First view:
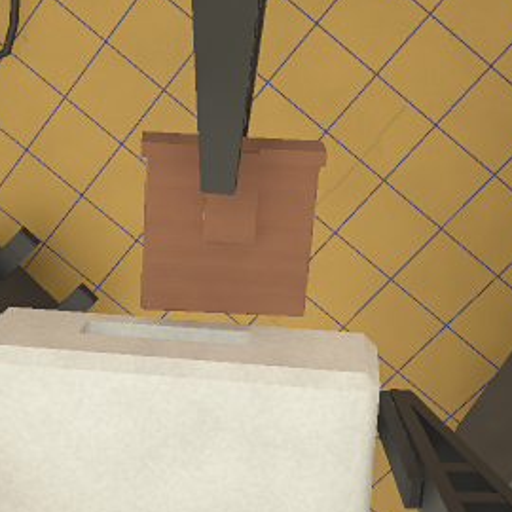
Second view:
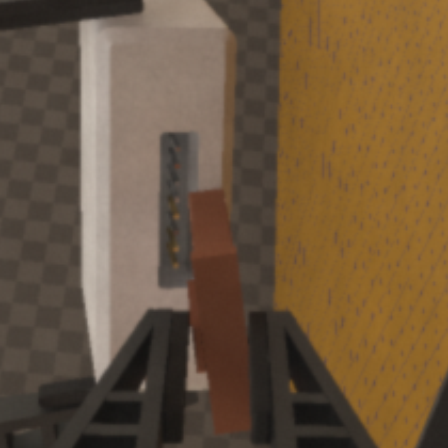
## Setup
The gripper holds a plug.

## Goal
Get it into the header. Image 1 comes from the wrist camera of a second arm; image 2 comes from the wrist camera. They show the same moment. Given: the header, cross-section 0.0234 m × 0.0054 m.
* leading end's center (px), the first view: (222,306)
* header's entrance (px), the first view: (166,332)
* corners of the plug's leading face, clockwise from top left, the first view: (141,295), (301,303), (304,317), (140,310)
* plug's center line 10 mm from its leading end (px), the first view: (226,240)
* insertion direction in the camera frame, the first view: [-0.04, 0.97, 0.25]
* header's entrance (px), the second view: (178,211)
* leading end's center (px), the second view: (215,264)
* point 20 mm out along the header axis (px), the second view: (199,265)
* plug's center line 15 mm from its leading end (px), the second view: (221,312)
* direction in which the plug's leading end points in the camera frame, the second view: [-0.10, -0.34, 0.93]
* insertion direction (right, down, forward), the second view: [-0.21, -0.31, 0.93]
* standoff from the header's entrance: 2.7 mm
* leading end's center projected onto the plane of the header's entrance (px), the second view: (212,257)
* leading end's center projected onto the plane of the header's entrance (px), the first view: (221,324)
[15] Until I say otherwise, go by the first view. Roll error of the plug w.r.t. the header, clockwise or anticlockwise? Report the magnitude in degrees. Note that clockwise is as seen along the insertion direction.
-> 8° anticlockwise
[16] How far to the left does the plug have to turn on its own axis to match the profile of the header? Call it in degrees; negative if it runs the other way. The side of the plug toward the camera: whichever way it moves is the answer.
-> 8
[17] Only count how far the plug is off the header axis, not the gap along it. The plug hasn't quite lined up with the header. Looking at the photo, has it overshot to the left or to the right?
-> It has overshot to the right.
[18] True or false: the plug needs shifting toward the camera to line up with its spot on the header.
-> True
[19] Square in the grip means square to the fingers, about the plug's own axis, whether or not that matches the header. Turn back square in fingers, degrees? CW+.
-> +8°
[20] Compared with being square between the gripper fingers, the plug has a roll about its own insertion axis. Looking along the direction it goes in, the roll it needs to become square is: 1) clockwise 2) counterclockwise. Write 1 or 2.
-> 1
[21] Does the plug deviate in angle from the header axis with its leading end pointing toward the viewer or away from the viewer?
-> away
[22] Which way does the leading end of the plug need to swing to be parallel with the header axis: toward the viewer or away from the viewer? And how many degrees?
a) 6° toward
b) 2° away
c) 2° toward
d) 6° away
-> a
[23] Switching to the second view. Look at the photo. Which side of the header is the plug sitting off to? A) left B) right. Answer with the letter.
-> B
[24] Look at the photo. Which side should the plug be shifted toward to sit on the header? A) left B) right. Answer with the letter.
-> A
